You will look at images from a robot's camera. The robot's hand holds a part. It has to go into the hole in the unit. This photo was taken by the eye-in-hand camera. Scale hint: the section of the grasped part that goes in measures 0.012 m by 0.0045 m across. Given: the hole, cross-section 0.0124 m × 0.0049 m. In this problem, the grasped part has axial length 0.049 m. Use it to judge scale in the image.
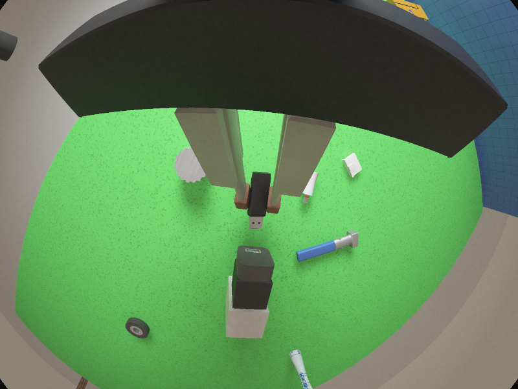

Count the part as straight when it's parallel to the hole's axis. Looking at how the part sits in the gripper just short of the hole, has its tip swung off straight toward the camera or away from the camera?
Its tip has swung 6° away from the camera.
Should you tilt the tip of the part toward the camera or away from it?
toward
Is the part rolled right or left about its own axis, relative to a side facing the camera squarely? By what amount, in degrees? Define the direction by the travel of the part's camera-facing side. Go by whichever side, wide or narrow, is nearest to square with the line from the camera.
Hard to tell from this view: probably between 3° right and 38° right. A closer look or another angle would help.
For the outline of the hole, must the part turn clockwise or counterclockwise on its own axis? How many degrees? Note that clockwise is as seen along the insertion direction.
Can't tell exactly from this view: somewhere between 25° clockwise and 9° counterclockwise. A closer look or another angle would help.
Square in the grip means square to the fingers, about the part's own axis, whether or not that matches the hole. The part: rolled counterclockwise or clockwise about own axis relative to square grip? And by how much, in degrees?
Can't tell exactly from this view: somewhere between 2° clockwise and 33° counterclockwise. A closer look or another angle would help.
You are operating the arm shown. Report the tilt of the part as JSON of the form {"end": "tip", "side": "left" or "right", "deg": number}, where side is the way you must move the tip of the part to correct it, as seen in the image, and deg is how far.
{"end": "tip", "side": "left", "deg": 2}
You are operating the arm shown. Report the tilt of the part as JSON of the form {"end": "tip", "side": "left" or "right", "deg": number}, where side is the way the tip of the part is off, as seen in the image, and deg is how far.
{"end": "tip", "side": "right", "deg": 2}
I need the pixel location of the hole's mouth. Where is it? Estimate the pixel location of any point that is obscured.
(253, 250)
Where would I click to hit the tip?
(254, 227)
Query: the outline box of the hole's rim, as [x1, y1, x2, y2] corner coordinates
[246, 248, 260, 252]
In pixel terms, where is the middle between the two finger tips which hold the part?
(258, 201)
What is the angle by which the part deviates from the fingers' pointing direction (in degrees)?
54°
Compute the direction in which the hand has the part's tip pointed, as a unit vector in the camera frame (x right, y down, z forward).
[-0.13, 0.96, 0.26]
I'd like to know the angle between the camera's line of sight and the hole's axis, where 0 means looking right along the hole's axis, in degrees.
64°
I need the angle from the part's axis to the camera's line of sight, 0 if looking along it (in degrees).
65°
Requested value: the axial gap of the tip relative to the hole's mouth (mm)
22.2 mm
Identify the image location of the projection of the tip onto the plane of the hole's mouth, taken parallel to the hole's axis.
(250, 250)
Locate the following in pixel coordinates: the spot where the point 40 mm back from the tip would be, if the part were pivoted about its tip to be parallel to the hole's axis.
(262, 182)
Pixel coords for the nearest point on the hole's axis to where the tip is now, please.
(257, 228)
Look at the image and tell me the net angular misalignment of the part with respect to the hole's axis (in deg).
6°
